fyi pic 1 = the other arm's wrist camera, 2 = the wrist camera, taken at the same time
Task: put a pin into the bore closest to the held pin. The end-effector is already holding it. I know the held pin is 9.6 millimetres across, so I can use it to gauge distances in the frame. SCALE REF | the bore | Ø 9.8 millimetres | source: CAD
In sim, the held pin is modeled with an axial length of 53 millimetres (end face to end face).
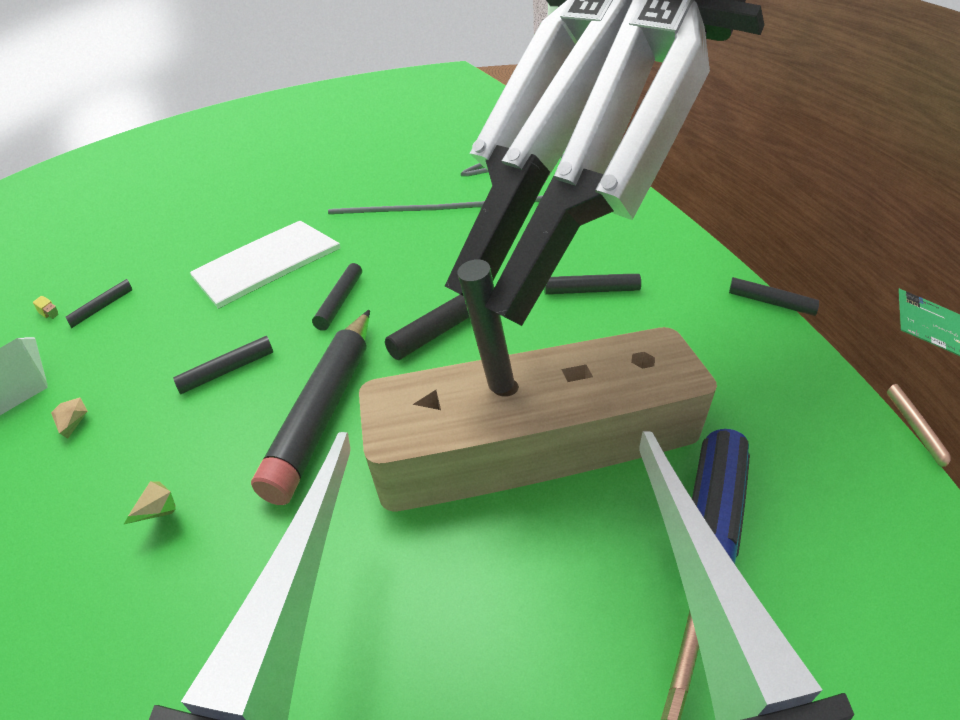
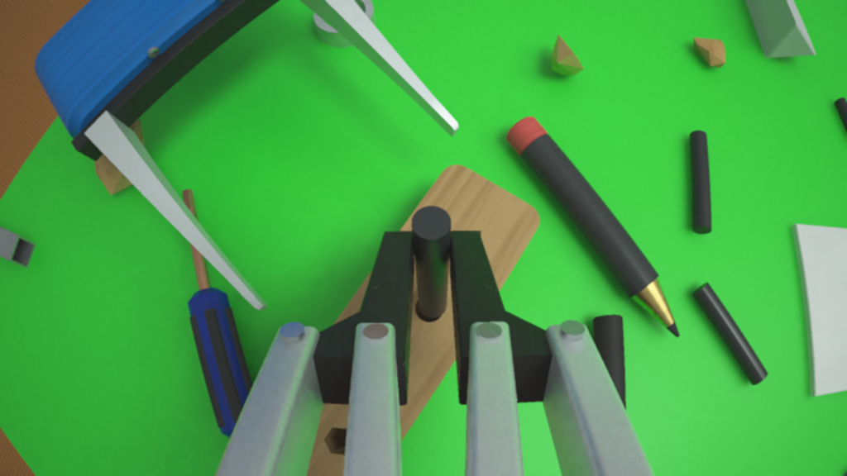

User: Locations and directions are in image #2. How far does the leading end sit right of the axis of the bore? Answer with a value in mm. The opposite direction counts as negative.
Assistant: 1.2

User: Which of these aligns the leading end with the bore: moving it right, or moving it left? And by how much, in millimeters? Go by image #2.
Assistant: left, 1.2 mm

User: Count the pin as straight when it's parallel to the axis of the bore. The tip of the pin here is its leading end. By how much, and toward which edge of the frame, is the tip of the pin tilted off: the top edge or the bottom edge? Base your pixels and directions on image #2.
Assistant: 11° toward the bottom edge

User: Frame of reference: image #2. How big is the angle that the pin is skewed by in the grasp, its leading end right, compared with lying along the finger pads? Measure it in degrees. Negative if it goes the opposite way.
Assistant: 0

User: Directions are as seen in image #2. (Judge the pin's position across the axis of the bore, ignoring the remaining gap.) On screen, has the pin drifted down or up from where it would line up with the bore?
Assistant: Up

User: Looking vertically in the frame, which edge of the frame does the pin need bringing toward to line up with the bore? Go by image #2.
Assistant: The bottom edge

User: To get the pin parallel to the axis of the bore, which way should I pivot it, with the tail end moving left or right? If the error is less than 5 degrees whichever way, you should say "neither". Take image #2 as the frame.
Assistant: neither

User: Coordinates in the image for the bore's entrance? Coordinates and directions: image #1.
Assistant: [505, 387]

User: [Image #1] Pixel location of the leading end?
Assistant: [501, 382]

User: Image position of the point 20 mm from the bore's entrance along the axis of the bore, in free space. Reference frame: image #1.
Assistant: [504, 343]

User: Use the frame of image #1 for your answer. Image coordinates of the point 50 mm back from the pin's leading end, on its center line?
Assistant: [475, 277]

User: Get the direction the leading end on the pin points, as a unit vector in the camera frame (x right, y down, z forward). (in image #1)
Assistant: [0.18, 0.64, 0.74]

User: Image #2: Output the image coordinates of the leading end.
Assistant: [432, 304]

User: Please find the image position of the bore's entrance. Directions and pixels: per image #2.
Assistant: [429, 308]

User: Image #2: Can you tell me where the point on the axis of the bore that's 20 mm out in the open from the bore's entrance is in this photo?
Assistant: [429, 296]

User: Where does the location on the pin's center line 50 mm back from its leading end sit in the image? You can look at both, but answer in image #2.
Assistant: [431, 228]

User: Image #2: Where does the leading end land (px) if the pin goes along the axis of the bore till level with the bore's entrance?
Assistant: [432, 305]

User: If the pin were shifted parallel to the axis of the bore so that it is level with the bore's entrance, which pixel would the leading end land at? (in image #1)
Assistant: [501, 386]
